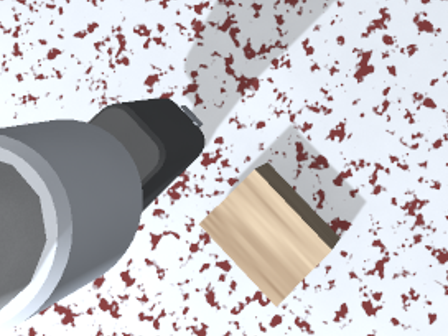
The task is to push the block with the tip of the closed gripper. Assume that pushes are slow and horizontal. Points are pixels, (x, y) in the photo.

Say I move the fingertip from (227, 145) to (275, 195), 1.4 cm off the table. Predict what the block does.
It slides, and turns clockwise by about 10° (seen from above).
